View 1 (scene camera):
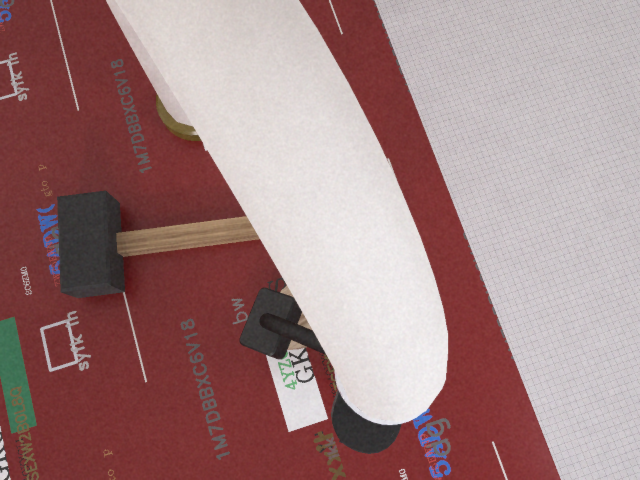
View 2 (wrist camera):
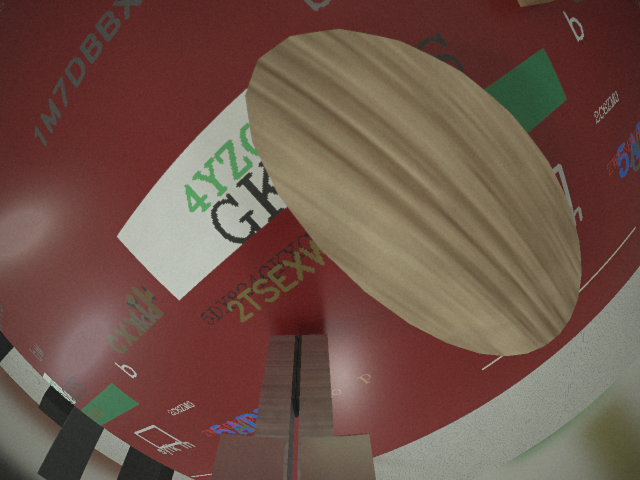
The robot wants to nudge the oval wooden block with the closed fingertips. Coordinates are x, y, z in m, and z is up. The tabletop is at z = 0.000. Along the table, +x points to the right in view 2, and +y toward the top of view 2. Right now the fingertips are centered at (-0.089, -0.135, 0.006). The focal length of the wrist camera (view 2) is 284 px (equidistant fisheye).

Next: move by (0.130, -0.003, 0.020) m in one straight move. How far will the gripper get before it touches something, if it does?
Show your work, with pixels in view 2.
Path of the gripper's tip: (299, 346) to (545, 348)
Height above the table: 0.006 m to 0.026 m
After 0.072 m, a finger hits the oval wooden block at (486, 354).
Answer: About 0.072 m
